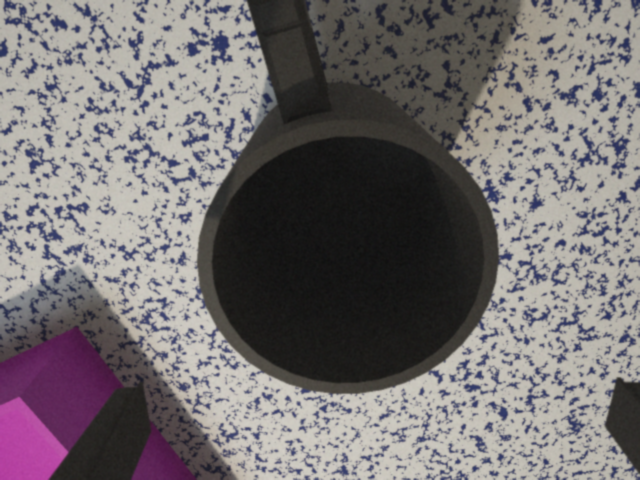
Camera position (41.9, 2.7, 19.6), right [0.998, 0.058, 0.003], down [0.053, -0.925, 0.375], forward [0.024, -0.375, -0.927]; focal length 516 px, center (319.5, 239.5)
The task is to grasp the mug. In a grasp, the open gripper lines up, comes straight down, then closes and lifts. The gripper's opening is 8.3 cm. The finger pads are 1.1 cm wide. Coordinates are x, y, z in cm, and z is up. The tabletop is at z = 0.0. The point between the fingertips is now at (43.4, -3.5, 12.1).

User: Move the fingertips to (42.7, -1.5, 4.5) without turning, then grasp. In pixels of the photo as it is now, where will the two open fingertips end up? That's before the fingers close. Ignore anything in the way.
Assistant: (199, 183) and (474, 179)

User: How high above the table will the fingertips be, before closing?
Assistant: 4.5 cm

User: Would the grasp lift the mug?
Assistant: Yes.

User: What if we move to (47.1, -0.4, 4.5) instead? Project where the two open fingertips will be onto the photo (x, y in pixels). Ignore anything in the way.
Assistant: (348, 154) and (629, 151)

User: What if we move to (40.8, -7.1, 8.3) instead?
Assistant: (106, 414) and (409, 410)
